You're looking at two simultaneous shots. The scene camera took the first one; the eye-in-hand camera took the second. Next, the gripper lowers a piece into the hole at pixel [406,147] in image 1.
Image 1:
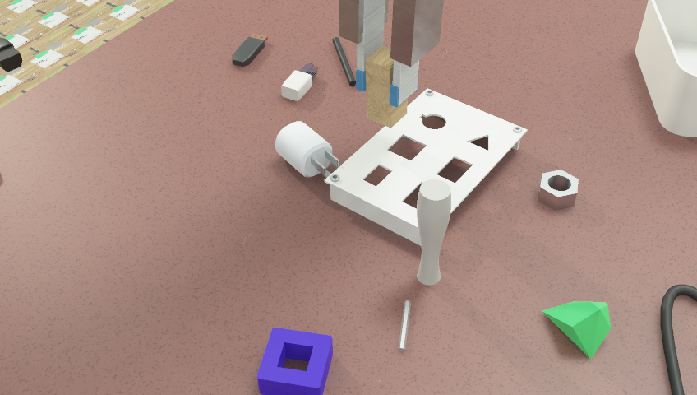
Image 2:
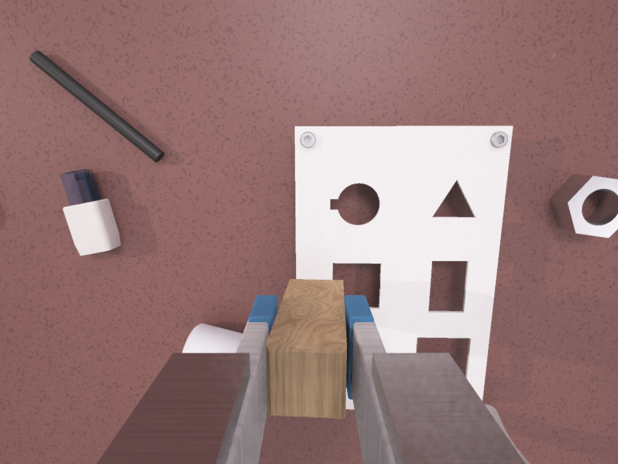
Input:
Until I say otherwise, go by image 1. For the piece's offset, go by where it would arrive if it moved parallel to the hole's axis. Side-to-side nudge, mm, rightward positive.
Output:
15 mm
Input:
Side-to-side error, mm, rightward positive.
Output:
-15 mm
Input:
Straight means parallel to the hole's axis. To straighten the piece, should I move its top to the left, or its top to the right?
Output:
Top to the right
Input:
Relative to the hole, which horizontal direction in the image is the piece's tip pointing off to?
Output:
Right
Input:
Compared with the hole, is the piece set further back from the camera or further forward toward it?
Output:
Further back
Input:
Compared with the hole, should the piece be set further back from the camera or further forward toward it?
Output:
Further forward
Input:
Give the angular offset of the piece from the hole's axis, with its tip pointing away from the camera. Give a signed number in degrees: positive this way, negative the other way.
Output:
-1.2
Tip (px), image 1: (387, 117)
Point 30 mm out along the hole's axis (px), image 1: (408, 115)
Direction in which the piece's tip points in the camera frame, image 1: [0.05, 0.74, 0.67]
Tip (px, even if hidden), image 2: (316, 303)
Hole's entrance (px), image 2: (356, 286)
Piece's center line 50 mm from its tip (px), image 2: (306, 378)
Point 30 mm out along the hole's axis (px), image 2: (363, 314)
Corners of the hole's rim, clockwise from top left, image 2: (332, 263), (381, 263), (379, 308), (332, 308)
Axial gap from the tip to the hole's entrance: 20 mm
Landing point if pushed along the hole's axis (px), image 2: (317, 285)
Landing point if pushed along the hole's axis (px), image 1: (387, 138)
